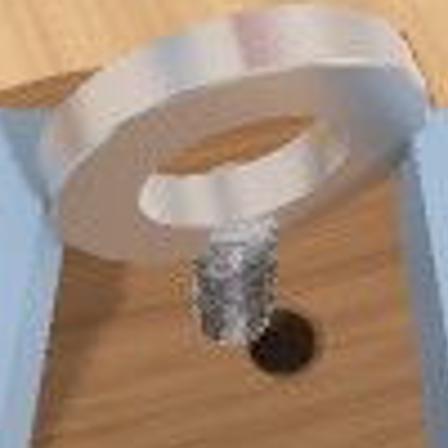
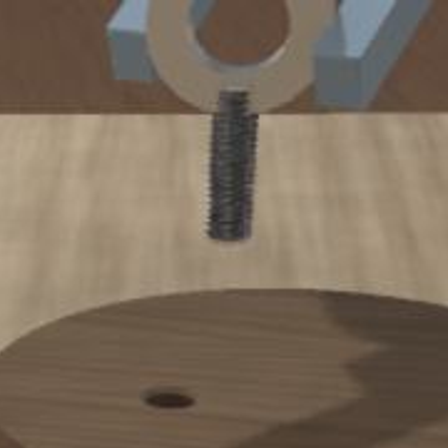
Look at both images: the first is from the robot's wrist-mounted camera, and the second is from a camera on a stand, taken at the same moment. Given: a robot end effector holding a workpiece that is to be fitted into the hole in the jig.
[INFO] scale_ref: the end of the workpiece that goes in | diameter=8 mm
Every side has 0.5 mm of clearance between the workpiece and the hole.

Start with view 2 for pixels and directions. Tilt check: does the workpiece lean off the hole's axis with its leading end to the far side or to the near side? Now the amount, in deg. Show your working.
If it were straight, the workpiece would be seen about 73° from end-on
It's seen about 68° from end-on
Its upper end leans 73 - 68 = 5° to the near side, so its leading end points to the far side
So: 5° to the far side

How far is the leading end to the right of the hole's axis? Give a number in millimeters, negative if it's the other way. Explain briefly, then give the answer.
Leading end at (228, 236), hole at (170, 397)
Gap along the axis ≈ 29.4 mm
Pushed straight in, it lands at (218, 396)
Its miss has a component of 48.2 px right
Scale that way ≈ 5.75 px/mm
Offset = 48.2 / 5.75 = 8.4 mm
So: 8.4

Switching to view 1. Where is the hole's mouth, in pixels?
(282, 340)

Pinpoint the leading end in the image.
(232, 311)

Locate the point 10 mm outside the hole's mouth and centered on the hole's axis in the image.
(288, 320)

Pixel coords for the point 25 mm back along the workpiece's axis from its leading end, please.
(235, 214)

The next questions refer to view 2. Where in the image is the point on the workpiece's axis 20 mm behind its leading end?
(234, 124)

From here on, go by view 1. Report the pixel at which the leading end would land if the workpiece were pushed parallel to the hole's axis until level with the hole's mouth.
(224, 372)
